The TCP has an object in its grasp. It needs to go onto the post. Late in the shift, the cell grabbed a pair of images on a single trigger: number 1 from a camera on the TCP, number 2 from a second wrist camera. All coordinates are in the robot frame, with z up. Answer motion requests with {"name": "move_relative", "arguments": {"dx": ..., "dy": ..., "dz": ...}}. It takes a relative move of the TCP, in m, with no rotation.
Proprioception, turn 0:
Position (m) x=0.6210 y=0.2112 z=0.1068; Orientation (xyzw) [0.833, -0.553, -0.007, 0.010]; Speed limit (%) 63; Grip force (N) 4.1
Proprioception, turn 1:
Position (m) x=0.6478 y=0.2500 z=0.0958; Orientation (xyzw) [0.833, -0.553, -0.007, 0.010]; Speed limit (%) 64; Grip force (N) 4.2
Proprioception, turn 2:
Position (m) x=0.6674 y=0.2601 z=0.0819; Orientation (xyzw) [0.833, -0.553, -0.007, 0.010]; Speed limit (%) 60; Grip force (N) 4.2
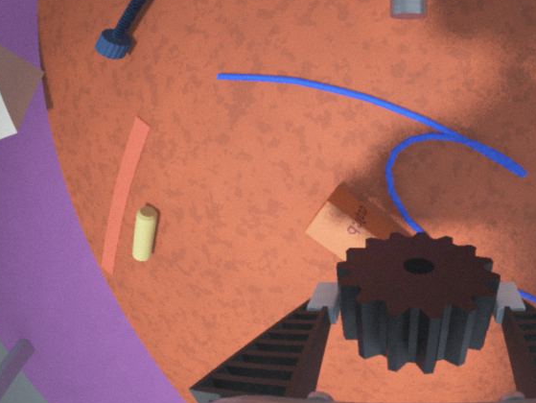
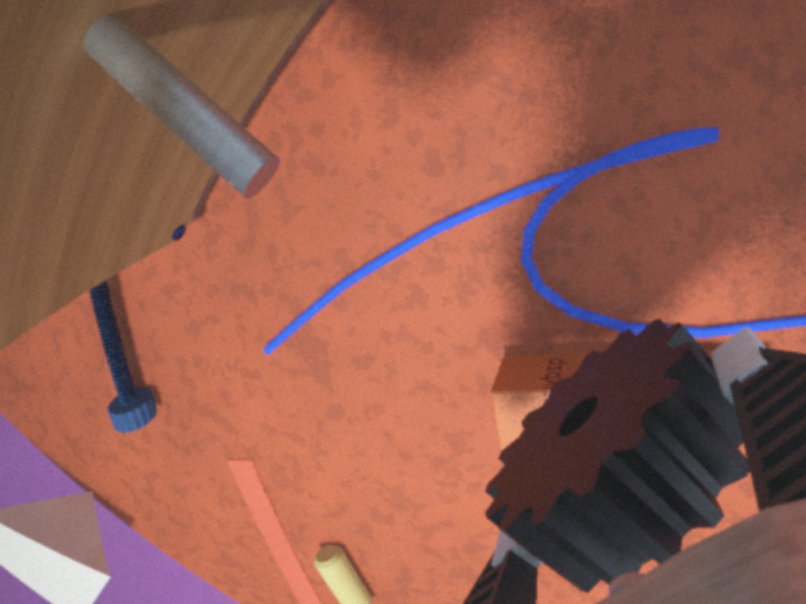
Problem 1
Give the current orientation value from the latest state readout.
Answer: [0.833, -0.553, -0.007, 0.010]
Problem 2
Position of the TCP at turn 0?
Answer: x=0.6210 y=0.2112 z=0.1068
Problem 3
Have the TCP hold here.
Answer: {"name": "move_relative", "arguments": {"dx": 0.0000, "dy": 0.0000, "dz": 0.0000}}
